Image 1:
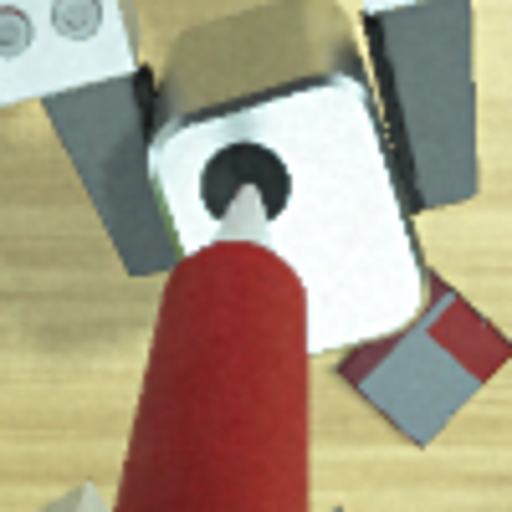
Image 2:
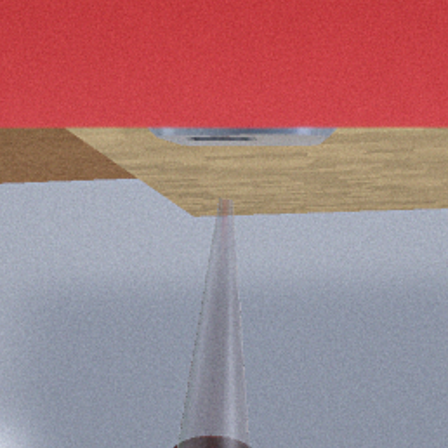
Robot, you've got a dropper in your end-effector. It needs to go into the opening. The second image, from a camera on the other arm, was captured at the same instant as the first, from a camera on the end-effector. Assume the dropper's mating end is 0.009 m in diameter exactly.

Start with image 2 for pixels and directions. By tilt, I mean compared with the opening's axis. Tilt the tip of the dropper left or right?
Left

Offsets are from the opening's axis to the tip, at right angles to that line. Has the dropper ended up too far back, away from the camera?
No

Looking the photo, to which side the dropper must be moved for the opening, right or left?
Left

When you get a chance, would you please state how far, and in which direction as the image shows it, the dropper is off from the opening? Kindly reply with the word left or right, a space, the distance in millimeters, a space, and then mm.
right 0.6 mm
